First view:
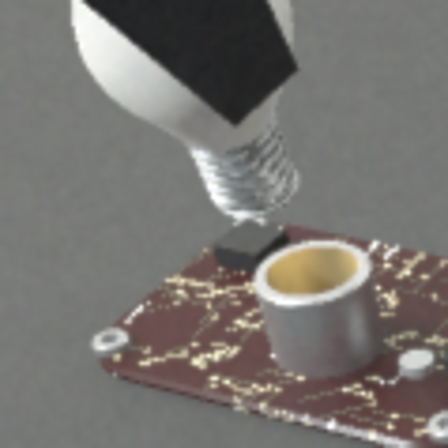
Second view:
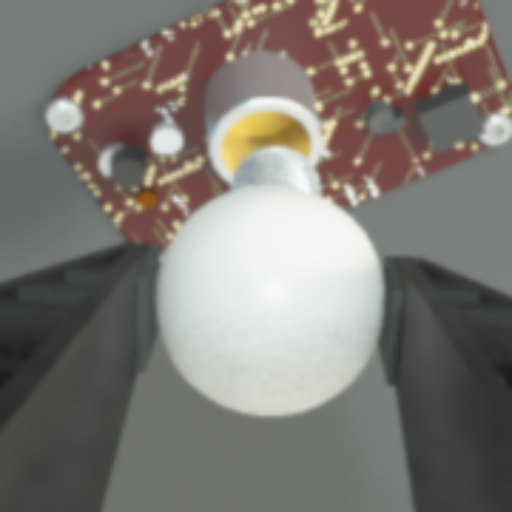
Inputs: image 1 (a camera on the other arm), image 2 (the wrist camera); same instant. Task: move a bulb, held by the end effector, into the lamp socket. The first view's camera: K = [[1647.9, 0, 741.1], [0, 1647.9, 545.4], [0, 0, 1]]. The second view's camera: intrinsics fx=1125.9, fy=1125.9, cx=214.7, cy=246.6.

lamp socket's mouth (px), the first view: [312, 270]
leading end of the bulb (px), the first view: [257, 190]
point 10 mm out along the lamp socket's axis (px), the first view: [299, 217]
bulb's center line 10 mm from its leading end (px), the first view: [236, 141]
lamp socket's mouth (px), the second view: [266, 148]
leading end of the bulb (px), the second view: [275, 185]
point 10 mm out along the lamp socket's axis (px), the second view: [271, 185]
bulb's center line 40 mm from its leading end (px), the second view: [267, 338]
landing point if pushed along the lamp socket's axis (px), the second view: [265, 120]
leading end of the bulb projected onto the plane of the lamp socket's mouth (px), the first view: [282, 284]
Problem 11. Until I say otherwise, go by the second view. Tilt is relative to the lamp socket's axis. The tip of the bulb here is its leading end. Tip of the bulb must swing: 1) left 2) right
1
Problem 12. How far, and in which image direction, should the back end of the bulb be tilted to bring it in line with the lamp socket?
5° to the right
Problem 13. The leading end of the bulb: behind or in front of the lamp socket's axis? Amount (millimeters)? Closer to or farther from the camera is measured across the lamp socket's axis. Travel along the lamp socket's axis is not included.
in front, 5.8 mm
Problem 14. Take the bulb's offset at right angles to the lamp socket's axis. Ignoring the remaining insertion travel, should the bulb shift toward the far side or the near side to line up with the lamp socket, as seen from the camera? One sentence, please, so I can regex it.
It should shift toward the far side.
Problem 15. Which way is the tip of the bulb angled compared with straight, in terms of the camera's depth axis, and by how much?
Away from the camera, 11°
